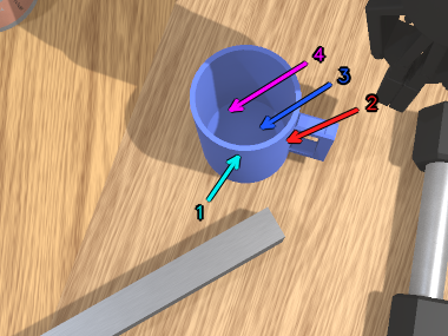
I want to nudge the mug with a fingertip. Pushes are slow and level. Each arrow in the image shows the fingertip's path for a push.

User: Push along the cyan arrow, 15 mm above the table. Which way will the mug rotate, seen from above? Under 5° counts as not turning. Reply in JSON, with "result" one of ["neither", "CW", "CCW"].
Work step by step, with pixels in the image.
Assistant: The push goes from (208, 199) to (237, 157).
In the image, it goes mostly up.
The center of mass is at (253, 126). Projected to the push's height, it's at (253, 135).
The push's line passes through the center of mass.
Pushing up, through the center of mass, slides it with almost no turn.
Answer: {"result": "neither"}
